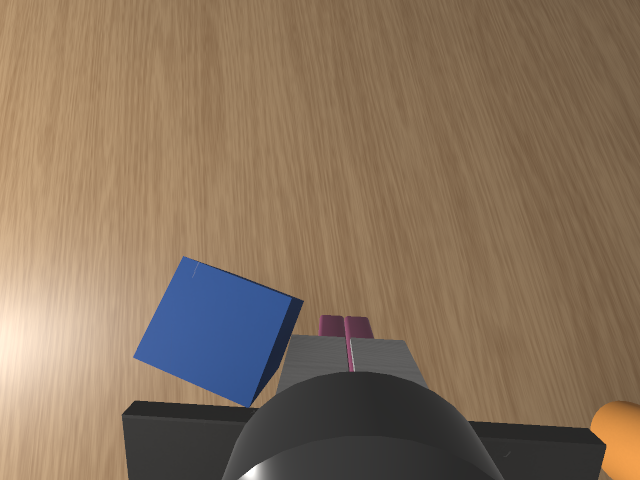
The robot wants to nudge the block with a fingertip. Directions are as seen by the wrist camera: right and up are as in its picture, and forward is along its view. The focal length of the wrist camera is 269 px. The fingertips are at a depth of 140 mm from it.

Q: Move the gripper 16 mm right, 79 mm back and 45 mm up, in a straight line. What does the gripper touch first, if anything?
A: Nothing

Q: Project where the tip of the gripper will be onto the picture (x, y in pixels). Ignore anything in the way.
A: [442, 259]

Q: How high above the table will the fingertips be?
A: 96 mm

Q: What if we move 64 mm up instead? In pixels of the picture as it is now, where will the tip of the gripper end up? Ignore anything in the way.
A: [342, 213]
